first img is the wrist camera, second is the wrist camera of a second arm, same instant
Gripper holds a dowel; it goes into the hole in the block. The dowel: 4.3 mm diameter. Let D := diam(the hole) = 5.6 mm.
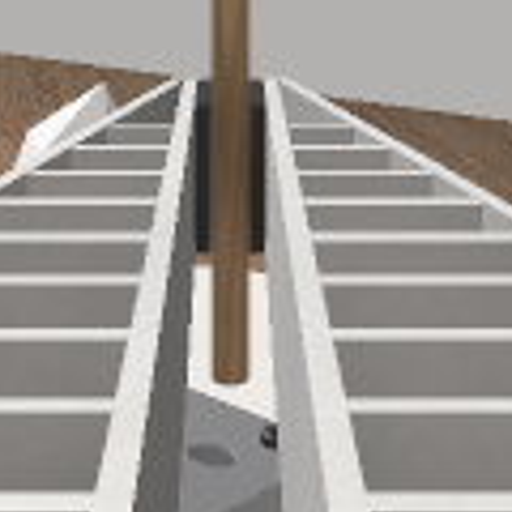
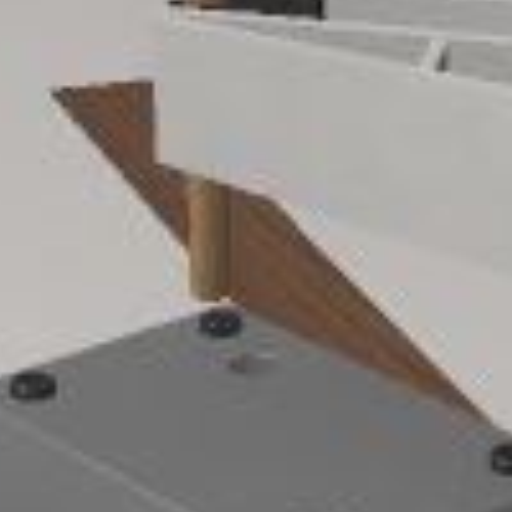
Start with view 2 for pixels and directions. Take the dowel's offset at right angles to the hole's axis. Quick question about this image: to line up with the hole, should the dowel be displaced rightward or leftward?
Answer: It should be displaced rightward.

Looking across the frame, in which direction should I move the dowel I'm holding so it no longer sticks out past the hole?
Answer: To the right.

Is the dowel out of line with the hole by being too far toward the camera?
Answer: No

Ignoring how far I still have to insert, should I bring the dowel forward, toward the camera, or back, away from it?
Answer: I should bring it forward.

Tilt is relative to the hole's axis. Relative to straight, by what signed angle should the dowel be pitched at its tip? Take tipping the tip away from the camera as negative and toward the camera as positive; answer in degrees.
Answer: +10°

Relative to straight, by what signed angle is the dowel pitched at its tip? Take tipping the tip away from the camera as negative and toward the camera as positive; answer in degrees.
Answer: -10°

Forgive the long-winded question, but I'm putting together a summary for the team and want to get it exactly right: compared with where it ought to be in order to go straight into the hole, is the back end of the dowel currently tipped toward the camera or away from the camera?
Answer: Toward
